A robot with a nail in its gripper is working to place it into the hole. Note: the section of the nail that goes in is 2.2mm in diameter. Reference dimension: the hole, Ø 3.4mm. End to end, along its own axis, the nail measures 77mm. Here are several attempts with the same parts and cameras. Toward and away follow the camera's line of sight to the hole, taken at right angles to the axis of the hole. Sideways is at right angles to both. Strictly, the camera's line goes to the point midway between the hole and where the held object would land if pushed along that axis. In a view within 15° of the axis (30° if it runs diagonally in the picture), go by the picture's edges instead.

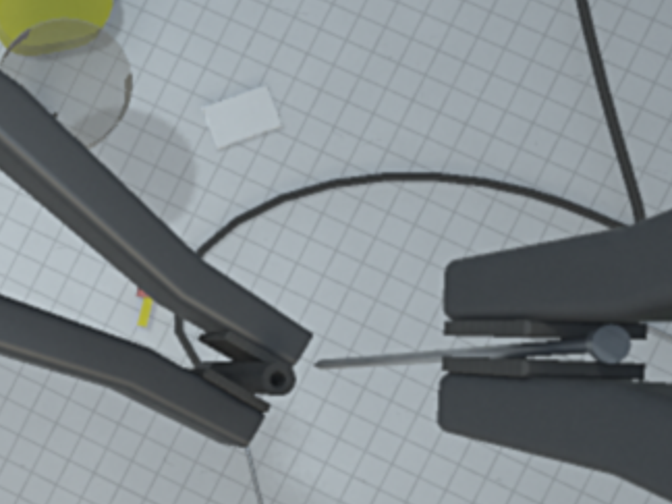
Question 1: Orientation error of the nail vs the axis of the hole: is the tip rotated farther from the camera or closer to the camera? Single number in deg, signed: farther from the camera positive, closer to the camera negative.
2
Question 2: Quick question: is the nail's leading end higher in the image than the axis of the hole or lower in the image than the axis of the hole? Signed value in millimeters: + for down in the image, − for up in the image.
-3.3
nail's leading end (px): (313, 365)

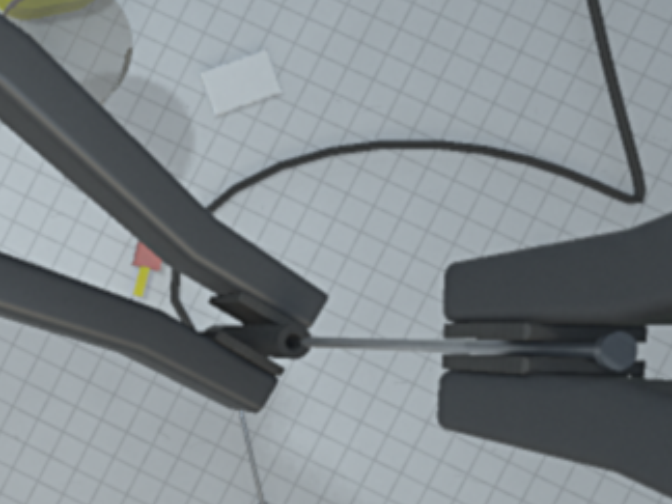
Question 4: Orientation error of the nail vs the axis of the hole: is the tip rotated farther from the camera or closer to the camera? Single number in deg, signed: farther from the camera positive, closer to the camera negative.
0
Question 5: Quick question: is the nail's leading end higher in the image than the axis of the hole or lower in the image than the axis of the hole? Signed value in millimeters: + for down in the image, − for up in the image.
0.0
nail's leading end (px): (300, 342)

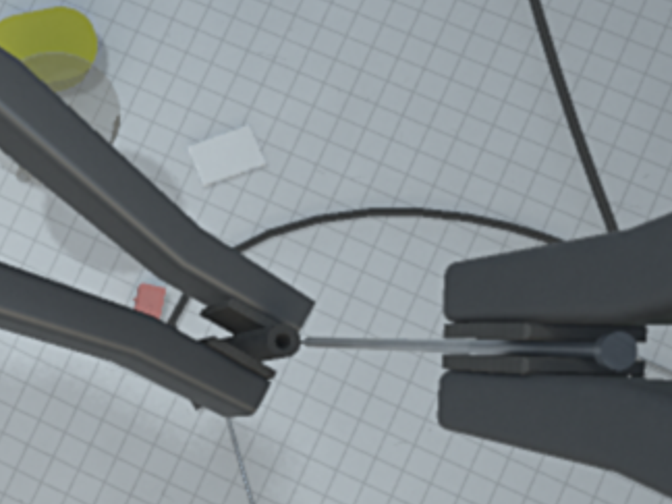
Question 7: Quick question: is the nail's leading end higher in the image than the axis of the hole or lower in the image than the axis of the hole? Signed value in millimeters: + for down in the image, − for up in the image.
0.9
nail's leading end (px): (300, 342)

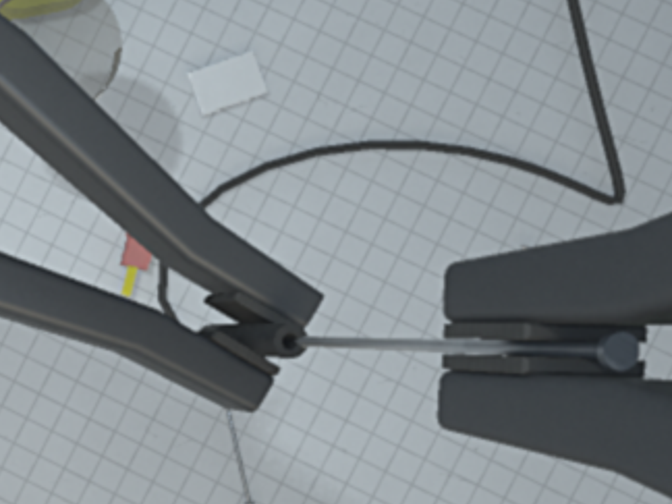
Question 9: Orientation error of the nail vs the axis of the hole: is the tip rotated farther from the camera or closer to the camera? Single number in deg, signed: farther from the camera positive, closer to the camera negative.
0
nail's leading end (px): (296, 341)

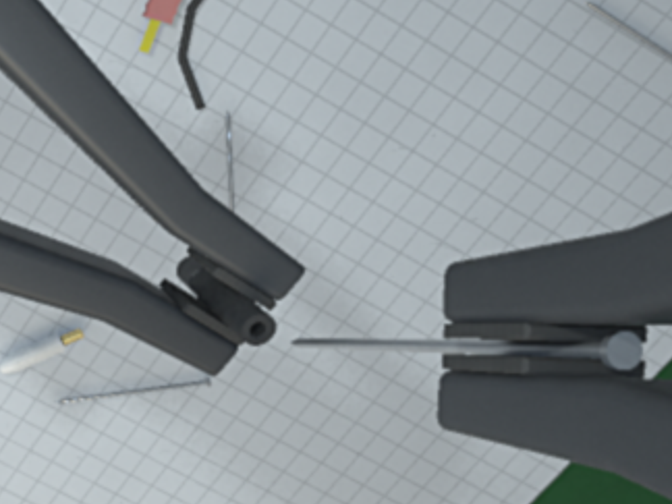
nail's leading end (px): (290, 342)

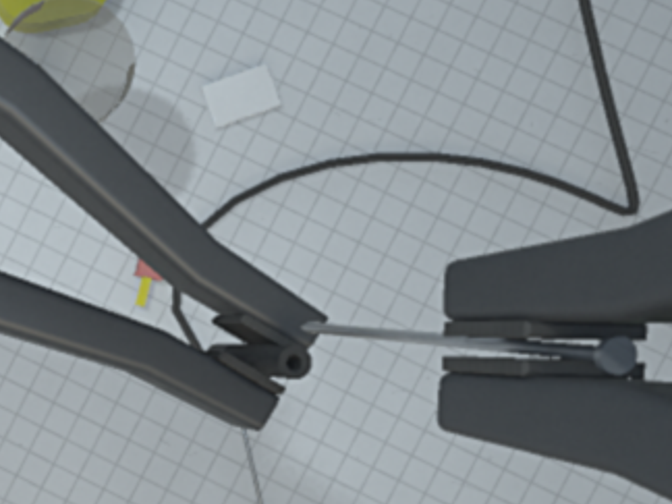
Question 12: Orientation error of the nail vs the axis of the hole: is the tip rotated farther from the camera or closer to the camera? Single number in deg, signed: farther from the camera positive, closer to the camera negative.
0
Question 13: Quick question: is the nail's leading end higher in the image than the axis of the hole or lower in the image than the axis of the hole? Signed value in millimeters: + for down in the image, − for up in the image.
-7.5
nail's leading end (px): (301, 326)
